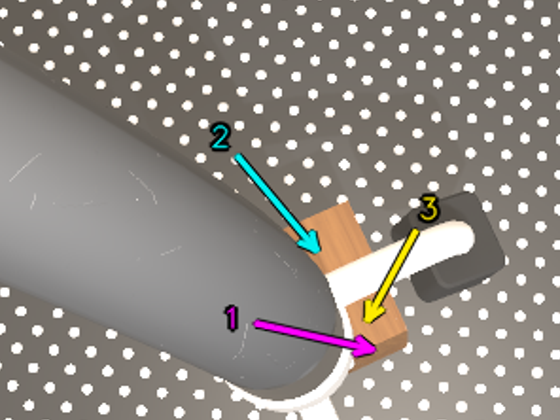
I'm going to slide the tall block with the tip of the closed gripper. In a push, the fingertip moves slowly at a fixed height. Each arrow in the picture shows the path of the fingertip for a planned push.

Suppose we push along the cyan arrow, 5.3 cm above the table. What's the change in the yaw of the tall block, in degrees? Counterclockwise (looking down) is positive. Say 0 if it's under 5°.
0
